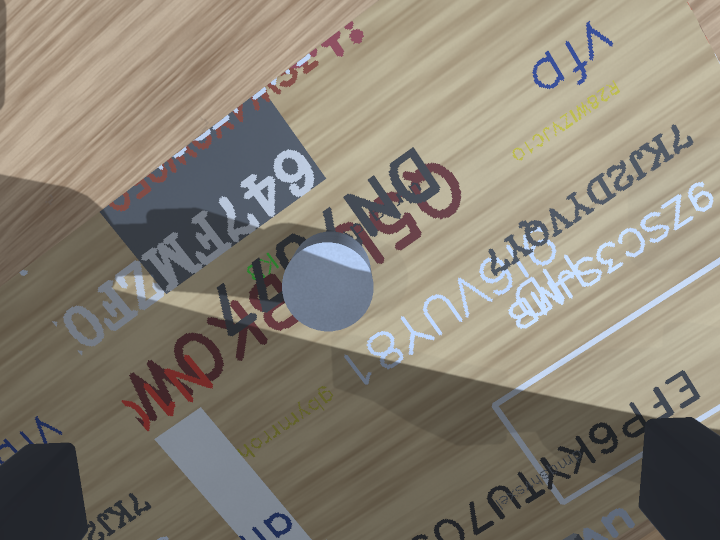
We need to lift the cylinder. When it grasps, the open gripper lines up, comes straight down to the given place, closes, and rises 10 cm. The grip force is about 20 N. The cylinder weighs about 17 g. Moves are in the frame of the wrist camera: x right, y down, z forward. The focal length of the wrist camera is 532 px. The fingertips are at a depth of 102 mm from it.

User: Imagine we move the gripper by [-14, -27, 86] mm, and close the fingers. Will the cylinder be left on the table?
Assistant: No

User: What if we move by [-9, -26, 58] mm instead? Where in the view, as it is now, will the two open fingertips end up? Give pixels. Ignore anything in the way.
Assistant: [152, 323] and [508, 309]

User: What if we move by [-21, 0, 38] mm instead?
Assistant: [75, 429] and [484, 413]
